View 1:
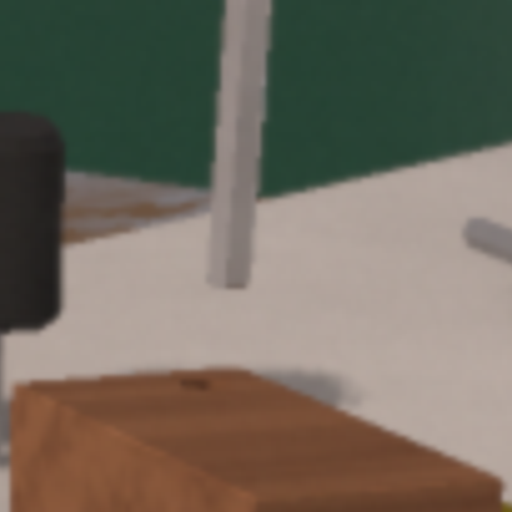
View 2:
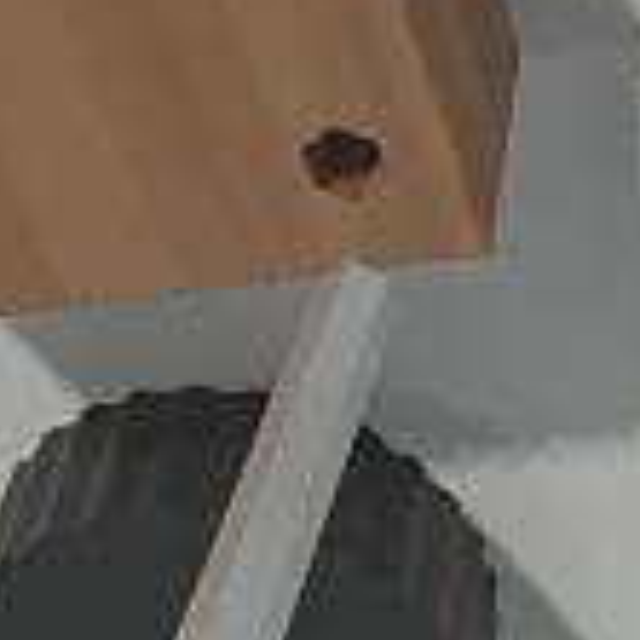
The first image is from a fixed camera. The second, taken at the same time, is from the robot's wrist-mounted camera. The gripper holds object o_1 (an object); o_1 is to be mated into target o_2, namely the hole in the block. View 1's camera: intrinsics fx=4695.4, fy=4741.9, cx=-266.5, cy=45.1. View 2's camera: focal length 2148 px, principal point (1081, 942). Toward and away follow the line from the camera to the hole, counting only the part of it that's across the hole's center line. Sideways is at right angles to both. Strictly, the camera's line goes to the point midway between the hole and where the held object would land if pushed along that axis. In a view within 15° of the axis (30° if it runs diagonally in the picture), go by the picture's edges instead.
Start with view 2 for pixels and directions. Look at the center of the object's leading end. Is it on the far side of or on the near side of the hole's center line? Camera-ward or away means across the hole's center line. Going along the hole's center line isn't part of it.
Far side

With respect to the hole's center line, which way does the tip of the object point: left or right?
Right

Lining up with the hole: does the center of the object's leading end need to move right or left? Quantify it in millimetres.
2.6 mm left

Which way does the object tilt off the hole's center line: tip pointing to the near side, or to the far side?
Near side

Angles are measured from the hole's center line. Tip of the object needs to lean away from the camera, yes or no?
Yes
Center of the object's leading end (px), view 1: (228, 283)
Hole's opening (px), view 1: (206, 383)
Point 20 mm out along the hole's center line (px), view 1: (210, 207)
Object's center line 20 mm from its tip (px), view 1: (240, 110)
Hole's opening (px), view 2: (347, 167)
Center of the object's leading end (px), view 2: (360, 292)
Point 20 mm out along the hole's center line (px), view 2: (309, 330)
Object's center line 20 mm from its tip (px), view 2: (291, 475)
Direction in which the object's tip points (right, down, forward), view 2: [0.00, -0.77, 0.64]
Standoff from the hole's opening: 11.0 mm
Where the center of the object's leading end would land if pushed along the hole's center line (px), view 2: (378, 205)
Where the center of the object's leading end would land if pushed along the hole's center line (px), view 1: (226, 380)

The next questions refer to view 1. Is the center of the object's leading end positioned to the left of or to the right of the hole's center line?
Right
